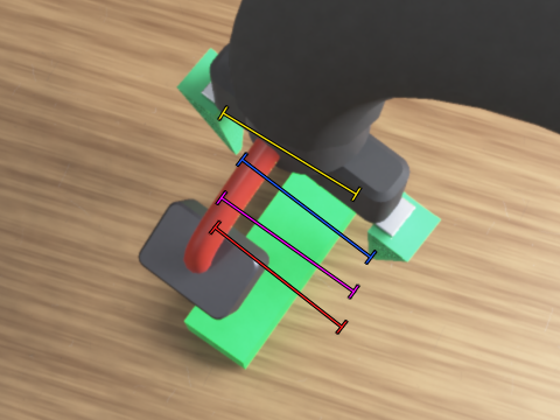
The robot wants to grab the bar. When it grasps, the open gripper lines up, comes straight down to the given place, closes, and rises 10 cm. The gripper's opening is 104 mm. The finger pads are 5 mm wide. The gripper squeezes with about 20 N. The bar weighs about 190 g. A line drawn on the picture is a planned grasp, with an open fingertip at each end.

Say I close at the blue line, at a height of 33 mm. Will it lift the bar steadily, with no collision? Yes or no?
No
